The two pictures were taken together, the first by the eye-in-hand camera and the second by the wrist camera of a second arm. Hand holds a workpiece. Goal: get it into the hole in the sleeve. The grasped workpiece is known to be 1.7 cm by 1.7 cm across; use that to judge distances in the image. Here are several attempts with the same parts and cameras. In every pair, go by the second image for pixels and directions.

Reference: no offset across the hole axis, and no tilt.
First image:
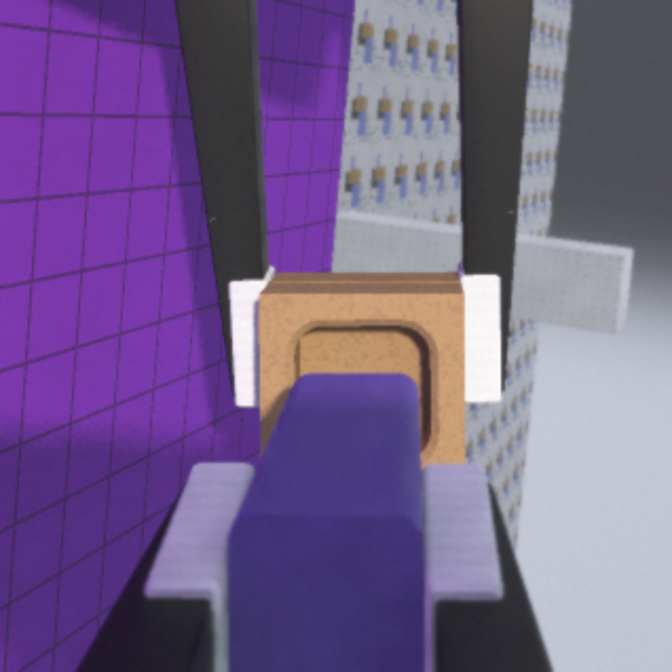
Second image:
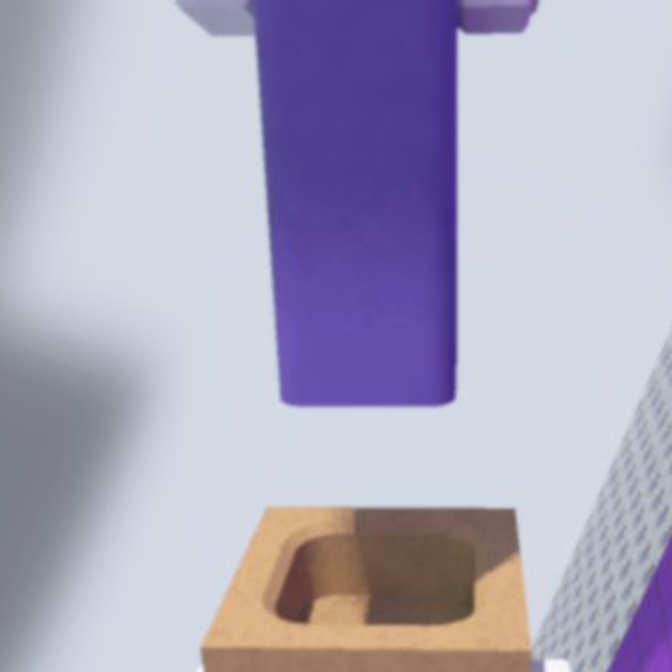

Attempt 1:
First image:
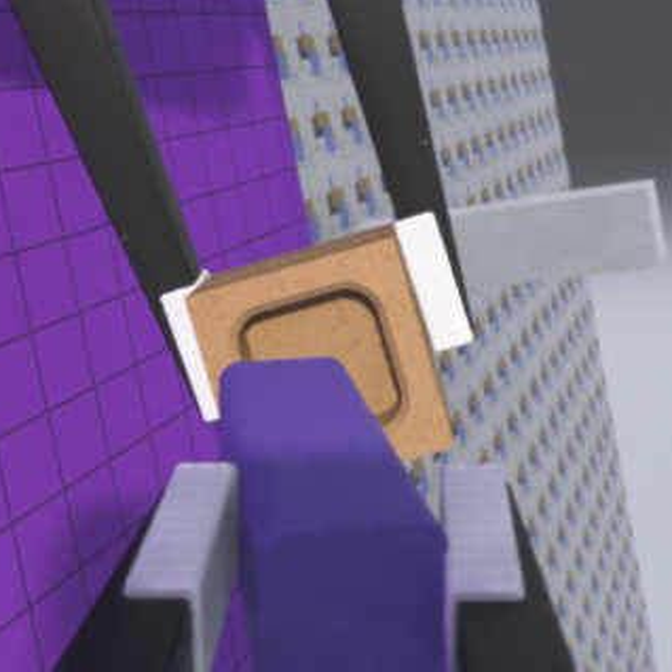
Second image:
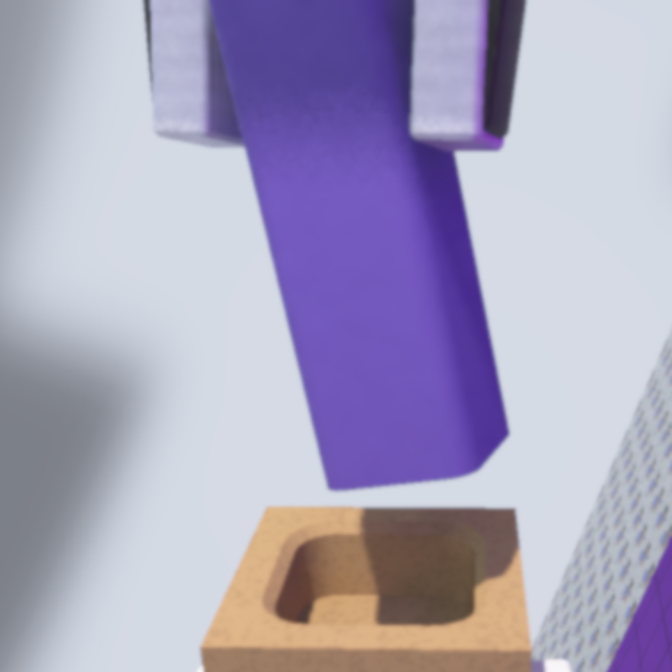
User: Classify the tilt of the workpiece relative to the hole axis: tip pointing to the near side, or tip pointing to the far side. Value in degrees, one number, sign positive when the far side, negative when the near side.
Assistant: -8

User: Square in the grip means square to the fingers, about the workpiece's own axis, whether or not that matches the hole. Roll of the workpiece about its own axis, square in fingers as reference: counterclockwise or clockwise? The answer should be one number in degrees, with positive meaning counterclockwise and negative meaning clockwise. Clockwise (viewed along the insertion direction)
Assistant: 0
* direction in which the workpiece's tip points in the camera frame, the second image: [0.20, 0.96, 0.21]

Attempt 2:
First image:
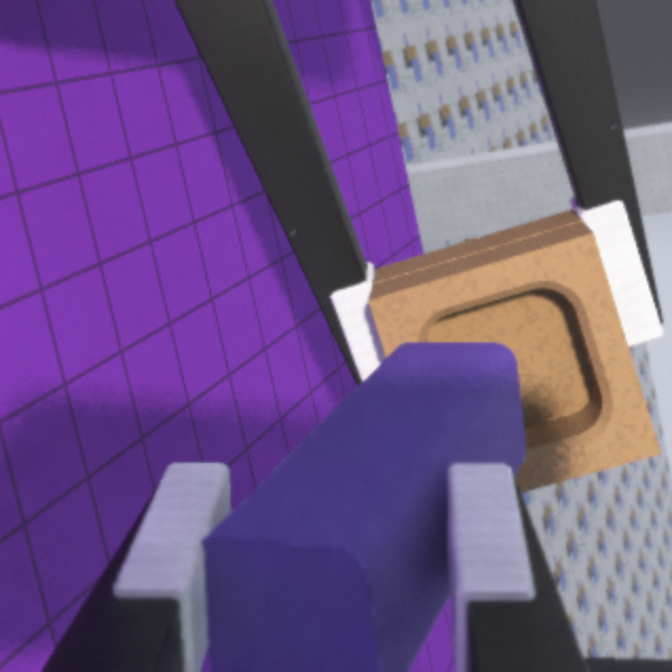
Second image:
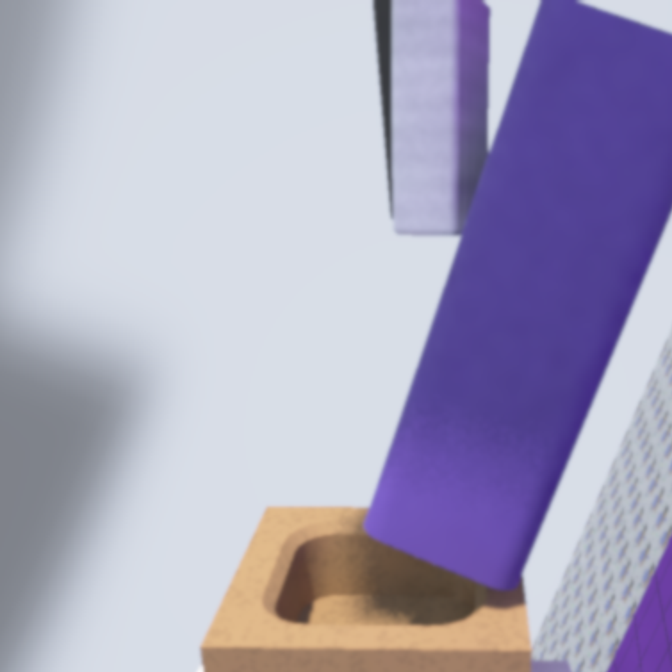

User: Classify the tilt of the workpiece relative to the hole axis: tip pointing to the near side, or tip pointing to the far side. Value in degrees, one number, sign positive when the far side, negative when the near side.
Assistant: 1

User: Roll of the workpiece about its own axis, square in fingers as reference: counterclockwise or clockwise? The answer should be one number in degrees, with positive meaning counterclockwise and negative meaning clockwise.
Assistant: 7
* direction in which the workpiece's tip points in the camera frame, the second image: [-0.31, 0.89, 0.34]

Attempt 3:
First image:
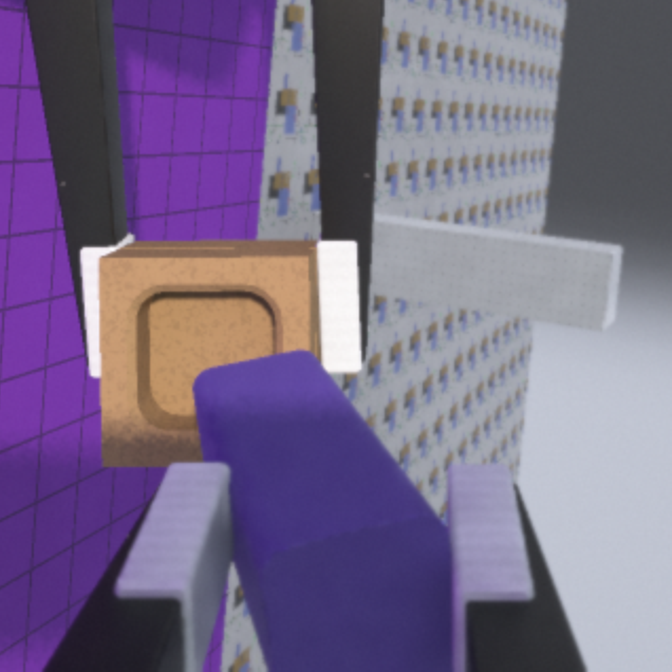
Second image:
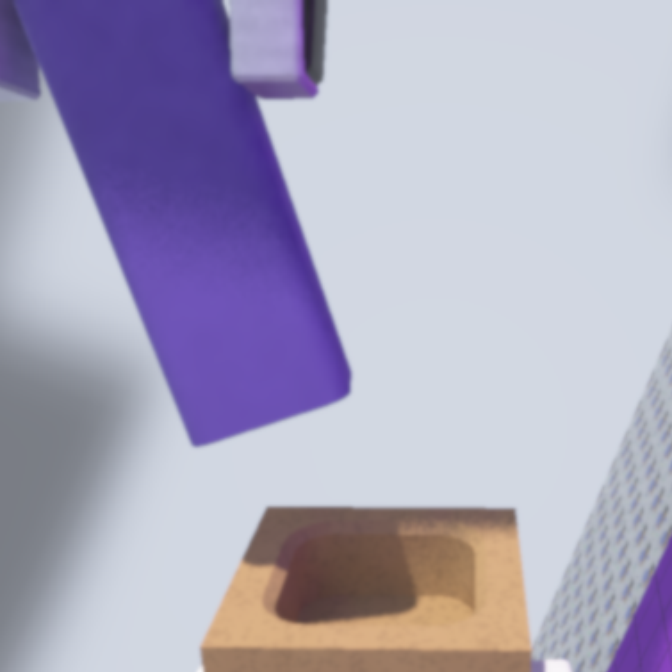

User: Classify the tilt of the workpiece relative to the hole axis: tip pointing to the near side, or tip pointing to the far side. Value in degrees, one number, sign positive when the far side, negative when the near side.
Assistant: -7

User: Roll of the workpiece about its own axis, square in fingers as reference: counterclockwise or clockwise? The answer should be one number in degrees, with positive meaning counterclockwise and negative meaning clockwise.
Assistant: 7
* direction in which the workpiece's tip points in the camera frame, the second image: [0.30, 0.92, 0.25]
